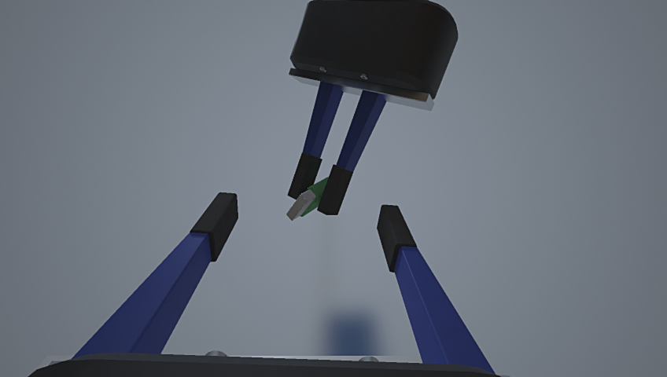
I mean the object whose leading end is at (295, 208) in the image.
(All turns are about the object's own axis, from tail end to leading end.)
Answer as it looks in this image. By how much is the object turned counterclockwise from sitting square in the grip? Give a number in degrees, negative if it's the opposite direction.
-31
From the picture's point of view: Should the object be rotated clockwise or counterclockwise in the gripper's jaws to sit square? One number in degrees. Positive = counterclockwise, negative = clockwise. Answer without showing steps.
31
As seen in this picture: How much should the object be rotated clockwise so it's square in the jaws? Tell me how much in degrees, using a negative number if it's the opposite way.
-31
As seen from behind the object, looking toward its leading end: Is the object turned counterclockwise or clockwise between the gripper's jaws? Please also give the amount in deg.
Counterclockwise, 31°
